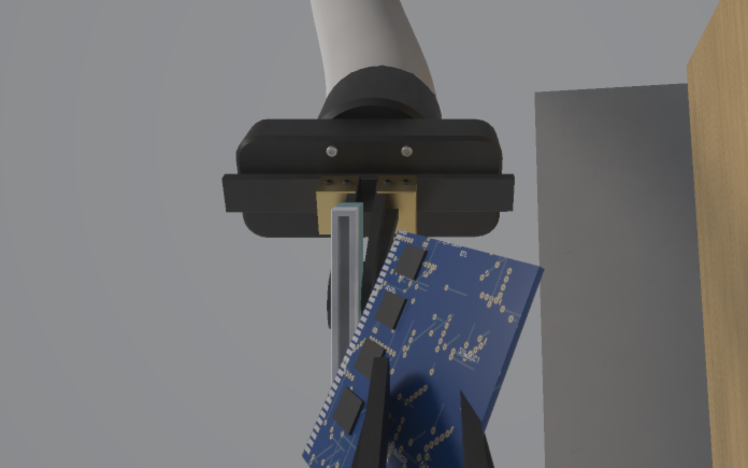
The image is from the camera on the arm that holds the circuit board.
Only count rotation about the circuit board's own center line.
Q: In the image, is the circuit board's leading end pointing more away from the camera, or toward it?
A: Away
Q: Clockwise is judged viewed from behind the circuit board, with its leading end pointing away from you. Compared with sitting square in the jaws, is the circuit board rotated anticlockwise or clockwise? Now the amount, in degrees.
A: 26 degrees clockwise
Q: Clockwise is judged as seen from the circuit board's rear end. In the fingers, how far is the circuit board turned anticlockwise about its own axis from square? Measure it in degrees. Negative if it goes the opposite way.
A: -26
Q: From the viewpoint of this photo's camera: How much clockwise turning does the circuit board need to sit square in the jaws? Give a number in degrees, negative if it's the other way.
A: -26
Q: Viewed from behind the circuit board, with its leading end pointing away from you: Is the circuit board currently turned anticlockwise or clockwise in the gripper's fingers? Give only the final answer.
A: Clockwise
